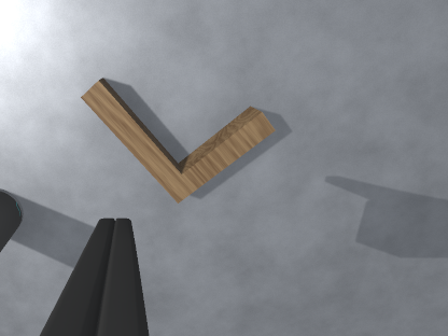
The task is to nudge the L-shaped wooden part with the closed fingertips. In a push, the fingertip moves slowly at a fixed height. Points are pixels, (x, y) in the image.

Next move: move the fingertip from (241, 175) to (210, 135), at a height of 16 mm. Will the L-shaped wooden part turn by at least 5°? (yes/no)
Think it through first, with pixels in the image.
In the image, it goes mostly up.
The center of mass is at (173, 144).
The push's line passes right of the center of mass.
Pushing up, right of the center of mass, turns it counterclockwise.
Answer: yes
